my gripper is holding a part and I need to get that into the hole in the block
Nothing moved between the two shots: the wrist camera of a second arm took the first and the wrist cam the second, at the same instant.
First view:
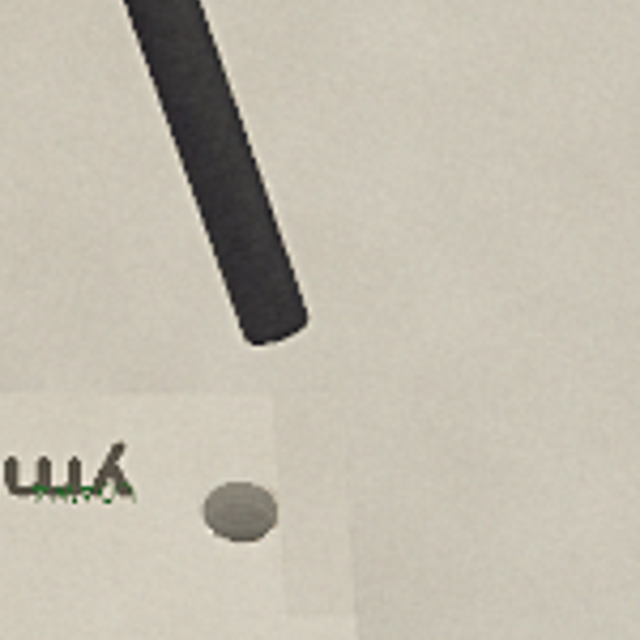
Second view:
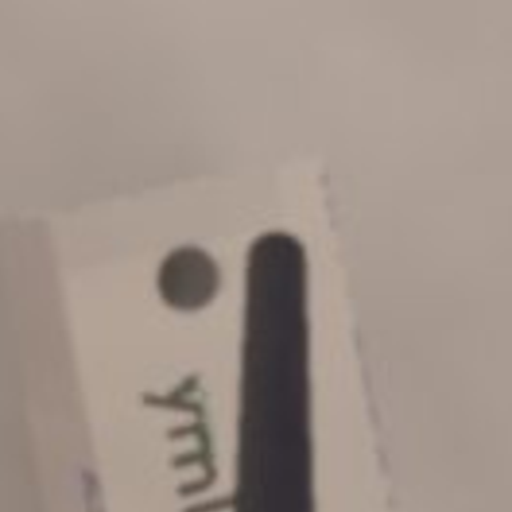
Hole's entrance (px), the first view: [240, 508]
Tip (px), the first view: [276, 327]
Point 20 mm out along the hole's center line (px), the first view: [252, 373]
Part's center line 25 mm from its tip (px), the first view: [185, 66]
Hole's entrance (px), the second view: [190, 279]
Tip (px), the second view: [276, 259]
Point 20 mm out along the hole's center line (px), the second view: [251, 278]
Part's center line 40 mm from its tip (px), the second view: [274, 473]
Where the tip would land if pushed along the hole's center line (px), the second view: [191, 262]
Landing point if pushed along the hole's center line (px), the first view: [259, 513]
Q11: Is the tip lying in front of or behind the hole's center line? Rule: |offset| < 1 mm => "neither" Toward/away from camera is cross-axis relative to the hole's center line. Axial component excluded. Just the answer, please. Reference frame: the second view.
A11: neither
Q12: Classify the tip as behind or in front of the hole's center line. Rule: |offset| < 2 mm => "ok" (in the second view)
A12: ok
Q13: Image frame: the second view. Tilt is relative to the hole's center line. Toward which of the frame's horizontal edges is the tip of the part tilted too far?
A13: Toward the top edge
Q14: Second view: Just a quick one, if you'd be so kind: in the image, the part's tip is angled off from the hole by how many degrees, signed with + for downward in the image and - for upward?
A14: -24°
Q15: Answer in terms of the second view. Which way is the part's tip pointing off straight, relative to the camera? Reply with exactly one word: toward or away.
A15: away
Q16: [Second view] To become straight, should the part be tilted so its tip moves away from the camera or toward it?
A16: It should be tilted so its tip moves toward the camera.
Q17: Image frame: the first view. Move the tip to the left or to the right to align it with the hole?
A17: Left
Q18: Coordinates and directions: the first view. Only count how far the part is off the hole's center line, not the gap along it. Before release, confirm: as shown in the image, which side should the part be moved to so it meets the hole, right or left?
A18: Left
